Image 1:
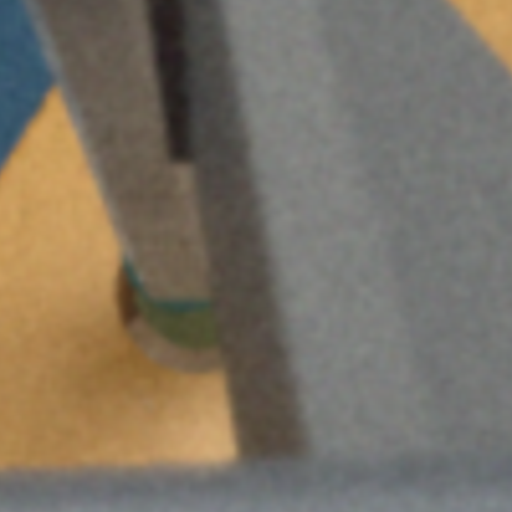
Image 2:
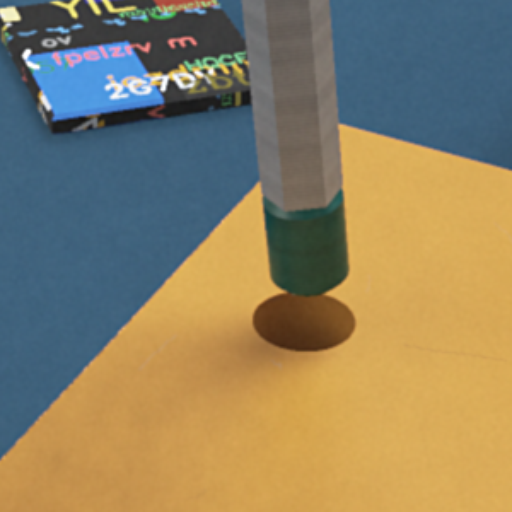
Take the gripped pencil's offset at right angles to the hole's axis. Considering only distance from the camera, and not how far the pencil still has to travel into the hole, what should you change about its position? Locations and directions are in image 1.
Move it farther from the camera

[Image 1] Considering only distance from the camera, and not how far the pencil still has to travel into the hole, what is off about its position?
It is too close to the camera

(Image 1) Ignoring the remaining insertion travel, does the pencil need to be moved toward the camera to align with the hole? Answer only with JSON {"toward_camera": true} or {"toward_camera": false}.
{"toward_camera": false}

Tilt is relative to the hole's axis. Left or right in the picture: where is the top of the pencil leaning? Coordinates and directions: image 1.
Left

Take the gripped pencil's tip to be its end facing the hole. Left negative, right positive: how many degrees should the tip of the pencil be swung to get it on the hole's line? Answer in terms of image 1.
-7°
